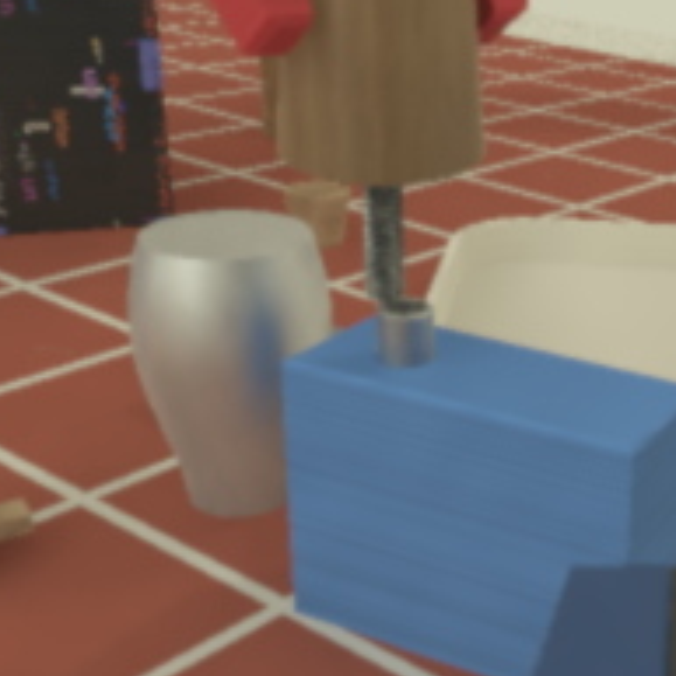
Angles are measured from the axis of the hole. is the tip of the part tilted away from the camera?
yes
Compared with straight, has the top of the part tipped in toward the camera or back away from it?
It has tipped 6 degrees in toward the camera.
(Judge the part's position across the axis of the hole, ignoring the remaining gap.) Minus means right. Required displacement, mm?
-3.0 mm
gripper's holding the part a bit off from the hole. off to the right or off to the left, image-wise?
to the left
